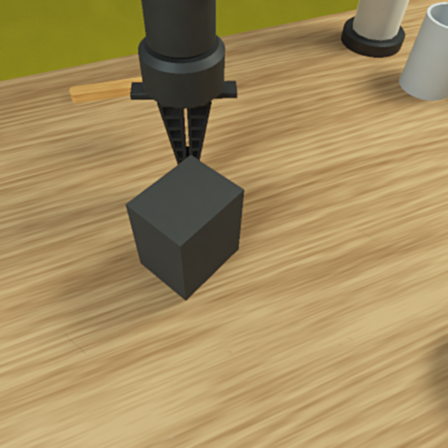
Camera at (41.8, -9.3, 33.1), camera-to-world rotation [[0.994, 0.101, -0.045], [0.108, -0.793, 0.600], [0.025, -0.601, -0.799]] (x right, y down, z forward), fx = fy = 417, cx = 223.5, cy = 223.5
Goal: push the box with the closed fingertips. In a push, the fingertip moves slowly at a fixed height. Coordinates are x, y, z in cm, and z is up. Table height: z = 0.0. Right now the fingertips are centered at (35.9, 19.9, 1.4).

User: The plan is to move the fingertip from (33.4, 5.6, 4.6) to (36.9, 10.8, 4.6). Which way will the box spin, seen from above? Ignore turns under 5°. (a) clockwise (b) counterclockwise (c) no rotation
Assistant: c
